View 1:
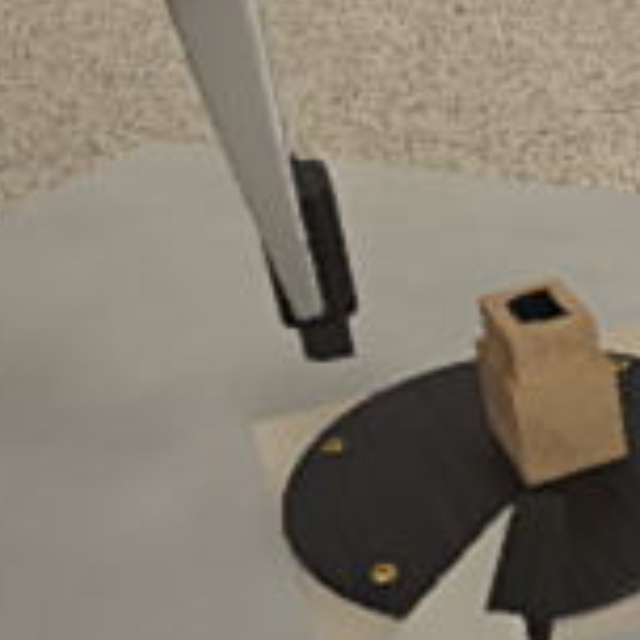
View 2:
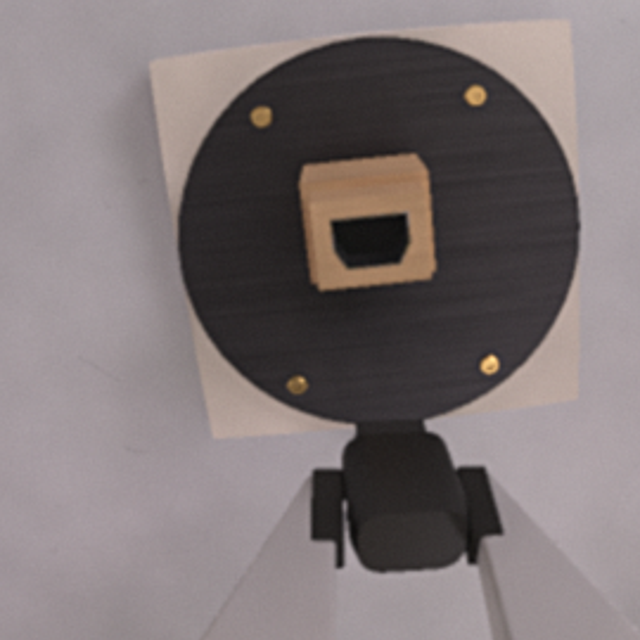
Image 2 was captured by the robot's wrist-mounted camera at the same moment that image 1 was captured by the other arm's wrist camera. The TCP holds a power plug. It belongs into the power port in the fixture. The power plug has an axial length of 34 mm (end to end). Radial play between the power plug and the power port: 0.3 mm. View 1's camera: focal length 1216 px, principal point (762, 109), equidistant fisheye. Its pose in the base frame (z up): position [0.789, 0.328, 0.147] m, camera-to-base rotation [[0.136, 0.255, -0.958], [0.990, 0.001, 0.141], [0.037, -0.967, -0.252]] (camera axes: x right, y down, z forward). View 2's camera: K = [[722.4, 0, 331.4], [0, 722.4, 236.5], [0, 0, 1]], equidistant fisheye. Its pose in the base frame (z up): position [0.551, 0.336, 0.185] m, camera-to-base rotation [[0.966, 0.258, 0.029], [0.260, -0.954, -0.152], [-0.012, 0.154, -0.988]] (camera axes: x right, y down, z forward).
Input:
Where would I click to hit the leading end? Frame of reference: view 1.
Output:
(328, 343)
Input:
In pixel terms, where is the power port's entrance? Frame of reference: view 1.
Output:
(534, 307)
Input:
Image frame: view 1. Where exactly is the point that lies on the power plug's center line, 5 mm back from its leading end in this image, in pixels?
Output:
(322, 321)
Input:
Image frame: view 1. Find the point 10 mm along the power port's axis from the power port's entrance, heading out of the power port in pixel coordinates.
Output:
(527, 262)
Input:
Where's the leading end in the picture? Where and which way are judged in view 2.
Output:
(388, 438)
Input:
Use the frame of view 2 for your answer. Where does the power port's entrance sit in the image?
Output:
(371, 241)
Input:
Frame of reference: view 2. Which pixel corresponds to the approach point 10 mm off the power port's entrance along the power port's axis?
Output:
(374, 256)
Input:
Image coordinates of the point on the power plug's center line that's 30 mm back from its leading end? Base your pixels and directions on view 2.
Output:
(409, 527)
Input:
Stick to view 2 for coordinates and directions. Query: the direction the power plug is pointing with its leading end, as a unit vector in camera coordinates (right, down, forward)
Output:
[-0.05, -0.28, 0.96]
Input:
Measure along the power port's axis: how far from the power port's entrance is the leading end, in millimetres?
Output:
4 mm
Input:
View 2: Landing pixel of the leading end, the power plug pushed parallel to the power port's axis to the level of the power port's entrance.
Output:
(387, 430)
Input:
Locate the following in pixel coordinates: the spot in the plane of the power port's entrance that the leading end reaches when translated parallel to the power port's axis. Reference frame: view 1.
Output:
(332, 360)
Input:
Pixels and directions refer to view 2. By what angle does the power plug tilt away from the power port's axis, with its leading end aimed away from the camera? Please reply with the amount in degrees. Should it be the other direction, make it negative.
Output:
-1
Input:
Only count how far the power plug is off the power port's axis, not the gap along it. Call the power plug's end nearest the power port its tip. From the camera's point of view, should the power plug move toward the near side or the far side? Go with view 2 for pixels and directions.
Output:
Toward the near side.
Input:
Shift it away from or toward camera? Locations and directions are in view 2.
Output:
Toward
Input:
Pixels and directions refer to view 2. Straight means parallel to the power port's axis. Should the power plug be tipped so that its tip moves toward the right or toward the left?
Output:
Its tip should move toward the right.
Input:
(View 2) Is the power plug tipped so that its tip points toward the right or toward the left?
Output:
Its tip points toward the left.
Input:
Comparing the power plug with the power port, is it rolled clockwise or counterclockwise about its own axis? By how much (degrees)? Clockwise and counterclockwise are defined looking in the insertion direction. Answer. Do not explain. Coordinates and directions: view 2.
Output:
clockwise, 6 deg
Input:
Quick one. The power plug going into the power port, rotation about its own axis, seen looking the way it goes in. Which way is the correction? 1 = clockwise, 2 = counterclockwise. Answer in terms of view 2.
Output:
2
